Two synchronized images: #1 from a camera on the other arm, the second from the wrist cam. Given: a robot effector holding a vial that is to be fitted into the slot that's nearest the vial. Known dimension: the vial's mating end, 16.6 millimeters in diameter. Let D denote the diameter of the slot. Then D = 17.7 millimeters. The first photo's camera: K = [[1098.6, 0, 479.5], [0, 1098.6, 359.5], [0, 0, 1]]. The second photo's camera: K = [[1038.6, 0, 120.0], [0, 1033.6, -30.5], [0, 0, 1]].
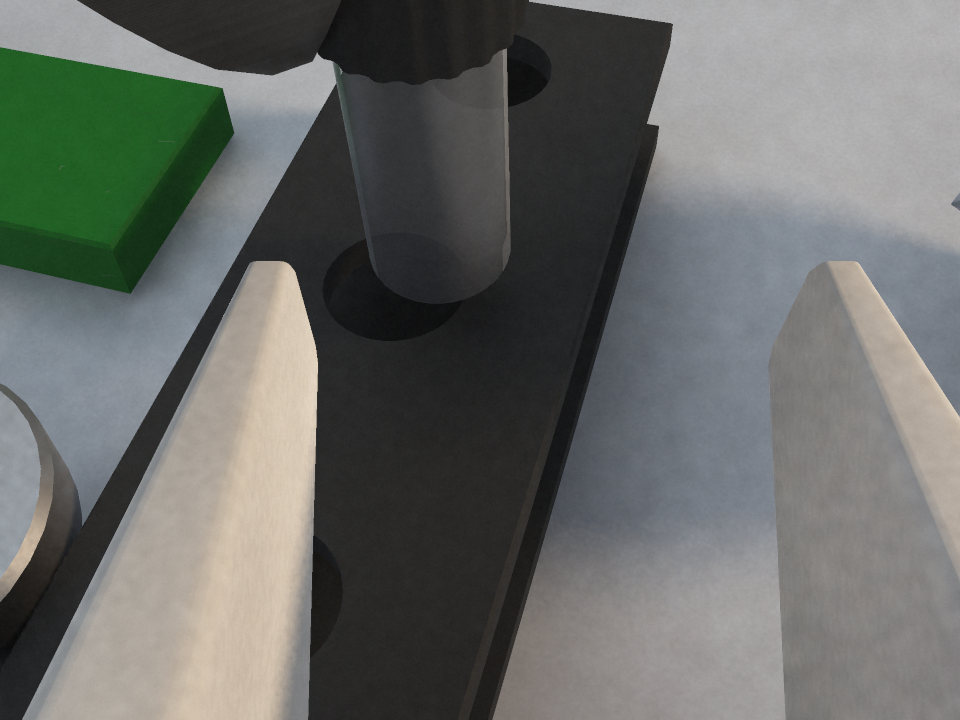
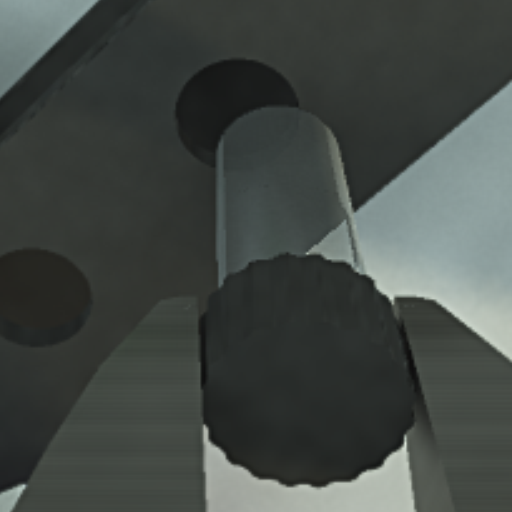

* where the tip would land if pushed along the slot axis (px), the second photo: [272, 135]

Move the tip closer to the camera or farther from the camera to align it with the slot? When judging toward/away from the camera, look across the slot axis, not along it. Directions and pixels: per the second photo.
closer

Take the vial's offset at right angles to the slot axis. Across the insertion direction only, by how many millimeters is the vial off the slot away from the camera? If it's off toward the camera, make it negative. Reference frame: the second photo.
+4.0 mm
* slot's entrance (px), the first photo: [394, 284]
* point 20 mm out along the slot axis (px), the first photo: [378, 162]

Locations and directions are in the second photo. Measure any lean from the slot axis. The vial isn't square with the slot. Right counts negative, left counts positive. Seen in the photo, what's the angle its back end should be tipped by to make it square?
-3°

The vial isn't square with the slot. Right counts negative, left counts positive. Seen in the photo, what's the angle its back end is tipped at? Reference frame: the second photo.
3°

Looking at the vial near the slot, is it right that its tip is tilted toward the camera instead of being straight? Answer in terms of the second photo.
Yes

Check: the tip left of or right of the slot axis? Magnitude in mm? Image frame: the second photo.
right, 4.5 mm

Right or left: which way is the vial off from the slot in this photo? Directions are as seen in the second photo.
It's off to the right.
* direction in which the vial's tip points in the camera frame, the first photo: [0.04, 0.55, 0.83]
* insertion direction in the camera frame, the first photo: [0.02, 0.61, 0.79]
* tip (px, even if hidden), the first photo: [440, 251]
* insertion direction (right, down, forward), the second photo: [0.04, -0.31, 0.95]
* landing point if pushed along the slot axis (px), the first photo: [443, 285]
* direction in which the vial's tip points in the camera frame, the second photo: [0.08, -0.36, 0.93]
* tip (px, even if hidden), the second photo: [277, 155]
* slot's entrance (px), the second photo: [236, 116]
